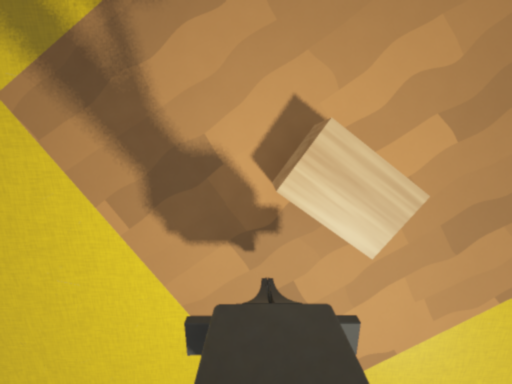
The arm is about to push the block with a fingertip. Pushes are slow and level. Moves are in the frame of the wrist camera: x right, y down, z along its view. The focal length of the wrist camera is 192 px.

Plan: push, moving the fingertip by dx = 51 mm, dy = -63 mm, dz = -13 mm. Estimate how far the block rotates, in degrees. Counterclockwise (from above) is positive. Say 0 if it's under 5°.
0

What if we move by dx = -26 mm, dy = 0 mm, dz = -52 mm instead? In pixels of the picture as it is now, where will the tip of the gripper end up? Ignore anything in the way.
[228, 323]

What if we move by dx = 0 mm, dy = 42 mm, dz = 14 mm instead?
[266, 320]

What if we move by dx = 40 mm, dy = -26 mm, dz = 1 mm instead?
[313, 250]

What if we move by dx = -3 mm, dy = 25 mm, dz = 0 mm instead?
[263, 310]

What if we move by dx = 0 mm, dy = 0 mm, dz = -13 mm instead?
[268, 289]
